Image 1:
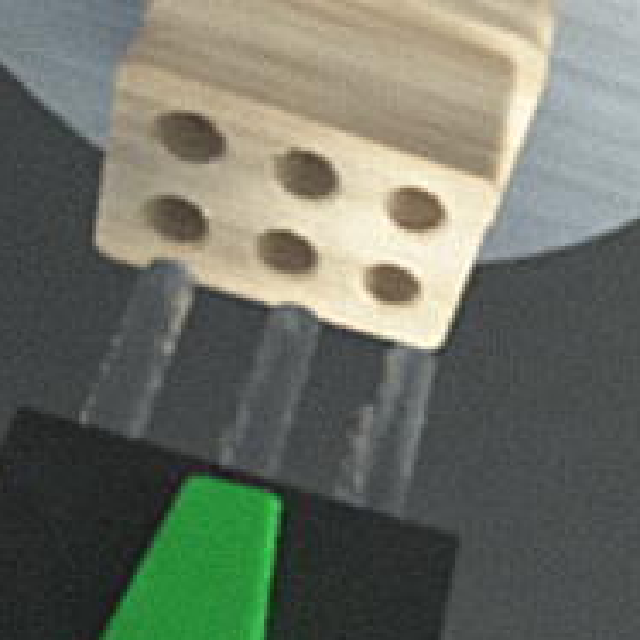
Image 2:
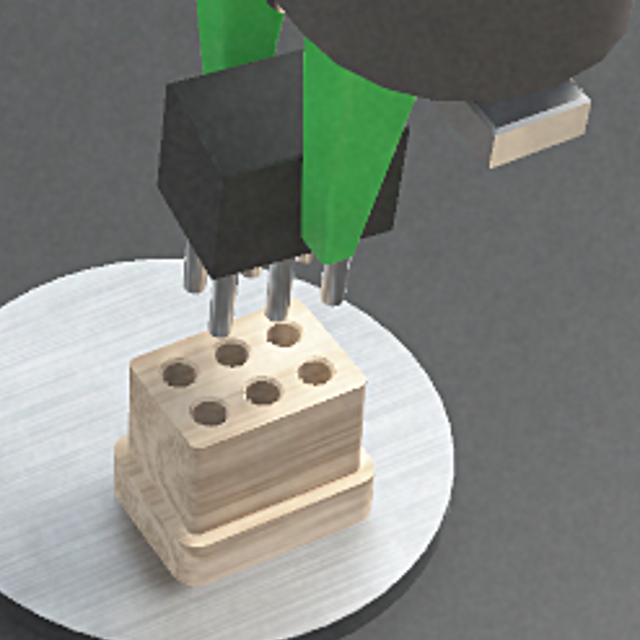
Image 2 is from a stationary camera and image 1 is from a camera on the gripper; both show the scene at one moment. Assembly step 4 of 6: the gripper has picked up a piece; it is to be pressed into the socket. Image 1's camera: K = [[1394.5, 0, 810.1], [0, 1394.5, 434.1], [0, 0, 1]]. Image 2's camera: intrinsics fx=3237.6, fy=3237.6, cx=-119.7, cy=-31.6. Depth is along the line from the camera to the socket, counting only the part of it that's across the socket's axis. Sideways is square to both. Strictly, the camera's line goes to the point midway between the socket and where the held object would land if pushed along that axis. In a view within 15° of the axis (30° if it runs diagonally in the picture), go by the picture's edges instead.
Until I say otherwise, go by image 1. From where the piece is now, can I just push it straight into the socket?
No. Tilt the piece's back end 6° closer to the camera, pivoting on its tip. Twist it 6° counterclockwise, as seen from its back end. Shift the piece 2.0 mm left. Then slide it straight in.
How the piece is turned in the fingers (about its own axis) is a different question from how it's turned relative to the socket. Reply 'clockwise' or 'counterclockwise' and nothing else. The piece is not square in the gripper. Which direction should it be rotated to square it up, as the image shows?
counterclockwise
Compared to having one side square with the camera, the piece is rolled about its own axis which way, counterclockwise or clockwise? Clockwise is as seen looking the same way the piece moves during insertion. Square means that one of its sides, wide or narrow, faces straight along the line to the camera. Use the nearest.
Clockwise
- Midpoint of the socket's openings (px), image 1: (294, 218)
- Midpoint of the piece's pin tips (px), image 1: (280, 351)
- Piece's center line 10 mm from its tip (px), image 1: (244, 468)
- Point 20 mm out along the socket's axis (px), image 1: (227, 410)
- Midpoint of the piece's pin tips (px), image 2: (263, 291)
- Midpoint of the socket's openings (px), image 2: (247, 371)
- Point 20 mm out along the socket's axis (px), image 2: (251, 261)
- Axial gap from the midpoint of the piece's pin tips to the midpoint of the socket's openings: 13.7 mm
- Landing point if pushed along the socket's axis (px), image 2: (259, 366)
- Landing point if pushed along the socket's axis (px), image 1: (321, 226)
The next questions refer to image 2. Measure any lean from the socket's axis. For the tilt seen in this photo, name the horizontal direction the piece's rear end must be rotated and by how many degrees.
Left, 3°
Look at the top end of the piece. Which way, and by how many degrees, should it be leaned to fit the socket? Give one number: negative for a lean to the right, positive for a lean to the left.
+3°
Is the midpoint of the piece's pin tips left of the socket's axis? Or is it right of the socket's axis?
Right
